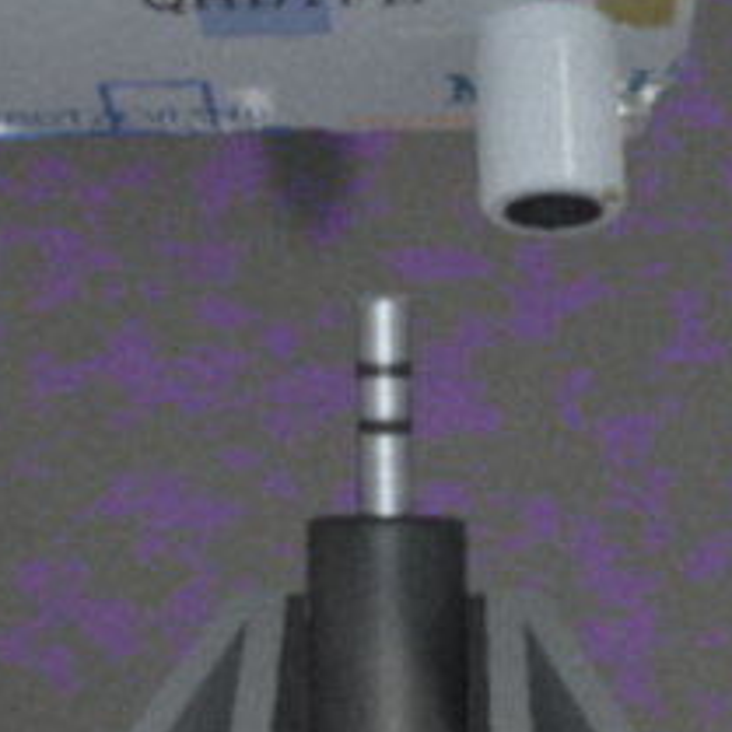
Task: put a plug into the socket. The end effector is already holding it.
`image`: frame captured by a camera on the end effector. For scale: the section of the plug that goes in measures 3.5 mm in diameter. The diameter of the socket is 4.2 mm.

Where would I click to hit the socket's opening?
x=553, y=211
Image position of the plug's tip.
x=383, y=293
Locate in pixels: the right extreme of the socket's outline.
x=583, y=210
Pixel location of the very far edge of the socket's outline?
x=552, y=222
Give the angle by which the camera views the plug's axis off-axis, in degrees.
89.8°
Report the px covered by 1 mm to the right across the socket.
14.6
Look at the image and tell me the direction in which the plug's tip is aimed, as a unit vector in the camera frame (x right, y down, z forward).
[0.00, -0.99, 0.14]
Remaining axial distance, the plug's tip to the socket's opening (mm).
10.4 mm
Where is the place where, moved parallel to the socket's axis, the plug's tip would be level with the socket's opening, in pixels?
x=381, y=142
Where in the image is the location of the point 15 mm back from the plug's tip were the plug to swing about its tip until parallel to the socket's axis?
x=386, y=530
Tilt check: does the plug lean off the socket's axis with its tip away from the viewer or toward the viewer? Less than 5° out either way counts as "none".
toward
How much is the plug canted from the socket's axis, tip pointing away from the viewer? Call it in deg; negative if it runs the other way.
-19.5
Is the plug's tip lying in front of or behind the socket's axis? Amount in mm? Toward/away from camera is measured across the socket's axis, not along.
in front, 12.8 mm
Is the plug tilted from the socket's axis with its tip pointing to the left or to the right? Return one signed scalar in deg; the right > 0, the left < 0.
0.7
